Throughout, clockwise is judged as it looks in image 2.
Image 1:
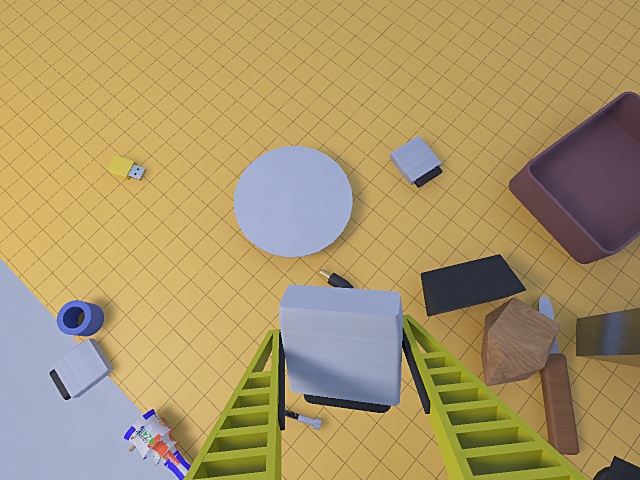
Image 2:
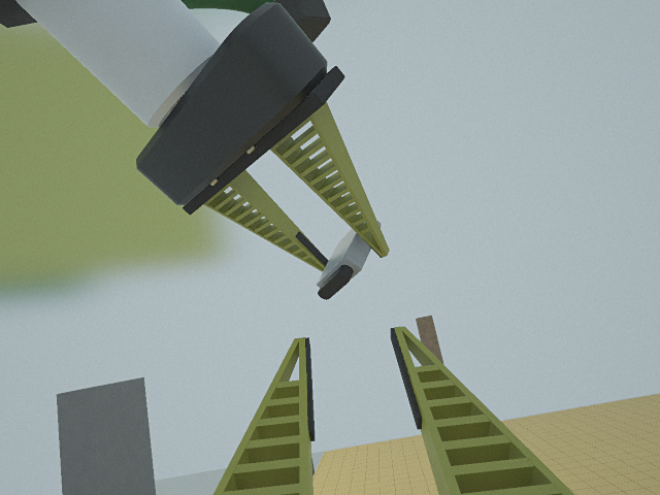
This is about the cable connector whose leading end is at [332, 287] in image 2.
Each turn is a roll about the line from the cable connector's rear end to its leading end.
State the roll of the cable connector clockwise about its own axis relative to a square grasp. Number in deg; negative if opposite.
-16.6
